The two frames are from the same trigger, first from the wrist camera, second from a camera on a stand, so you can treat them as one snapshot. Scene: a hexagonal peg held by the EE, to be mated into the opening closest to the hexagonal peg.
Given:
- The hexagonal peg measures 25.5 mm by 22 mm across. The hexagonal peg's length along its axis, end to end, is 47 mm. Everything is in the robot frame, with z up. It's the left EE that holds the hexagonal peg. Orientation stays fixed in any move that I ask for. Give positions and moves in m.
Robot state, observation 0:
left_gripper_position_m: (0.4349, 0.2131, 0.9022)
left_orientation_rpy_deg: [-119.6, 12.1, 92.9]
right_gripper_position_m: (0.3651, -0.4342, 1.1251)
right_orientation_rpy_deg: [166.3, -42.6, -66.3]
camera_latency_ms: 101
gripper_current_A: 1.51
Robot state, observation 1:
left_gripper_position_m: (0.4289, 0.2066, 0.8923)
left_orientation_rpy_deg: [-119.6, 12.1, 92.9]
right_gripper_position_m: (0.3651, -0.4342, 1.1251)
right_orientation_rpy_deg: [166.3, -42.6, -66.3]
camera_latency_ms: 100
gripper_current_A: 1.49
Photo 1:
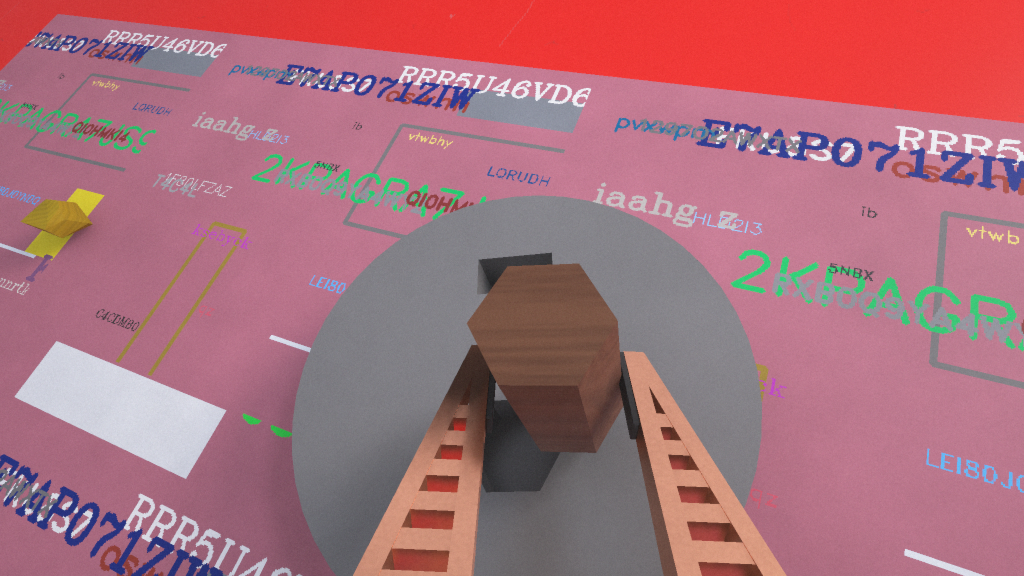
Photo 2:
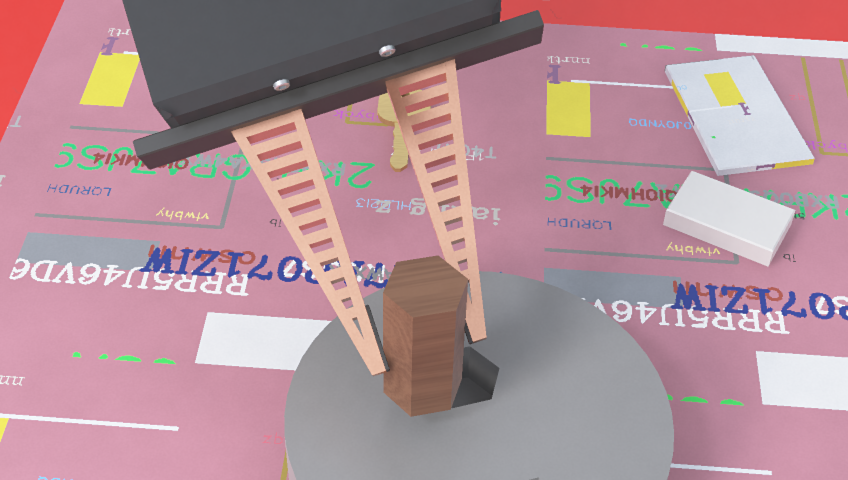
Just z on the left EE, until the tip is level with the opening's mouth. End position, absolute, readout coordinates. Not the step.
(0.4289, 0.2066, 0.8836)

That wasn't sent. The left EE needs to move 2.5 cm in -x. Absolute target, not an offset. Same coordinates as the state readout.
(0.4039, 0.2066, 0.8923)

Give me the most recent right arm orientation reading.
[166.3, -42.6, -66.3]
